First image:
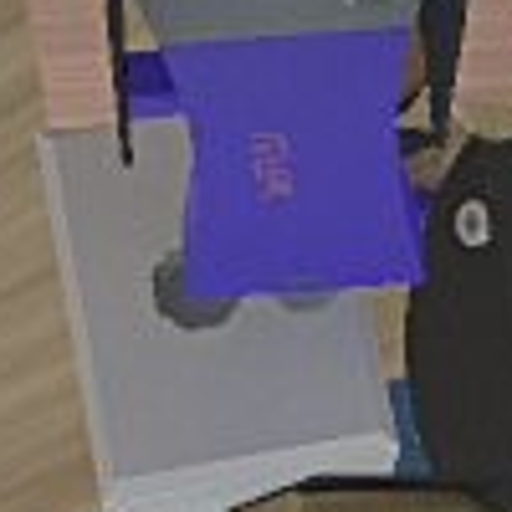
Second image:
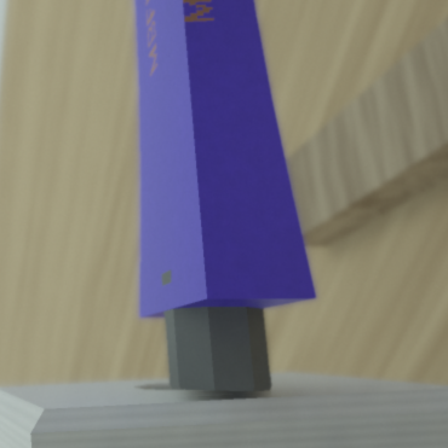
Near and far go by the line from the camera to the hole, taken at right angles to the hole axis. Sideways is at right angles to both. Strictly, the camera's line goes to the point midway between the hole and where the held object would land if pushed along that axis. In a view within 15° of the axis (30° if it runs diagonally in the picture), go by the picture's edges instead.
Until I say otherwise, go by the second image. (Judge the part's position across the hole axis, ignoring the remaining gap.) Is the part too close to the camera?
Yes.
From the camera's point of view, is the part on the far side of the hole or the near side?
The near side
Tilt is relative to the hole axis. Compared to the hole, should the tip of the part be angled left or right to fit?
Right.
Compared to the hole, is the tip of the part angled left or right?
Left.
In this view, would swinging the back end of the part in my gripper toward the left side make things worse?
No
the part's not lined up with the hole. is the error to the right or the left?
to the right
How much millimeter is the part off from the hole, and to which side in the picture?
2.7 mm to the right
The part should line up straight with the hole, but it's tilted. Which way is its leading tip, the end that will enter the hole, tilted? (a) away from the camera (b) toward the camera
b
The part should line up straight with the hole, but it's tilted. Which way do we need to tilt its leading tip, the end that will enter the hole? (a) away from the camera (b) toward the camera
a
